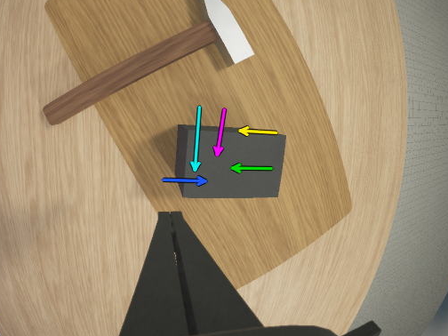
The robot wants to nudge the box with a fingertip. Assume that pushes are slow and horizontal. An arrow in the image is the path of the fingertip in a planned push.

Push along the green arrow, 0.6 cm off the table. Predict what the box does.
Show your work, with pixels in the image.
The push goes from (271, 168) to (232, 168).
In the image, it goes mostly left.
The center of mass is at (224, 157). Projected to the push's height, it's at (216, 152).
The push's line passes below the center of mass.
Pushing left, below the center of mass, turns it clockwise.
Answer: It slides, and turns clockwise by about 10° (seen from above).
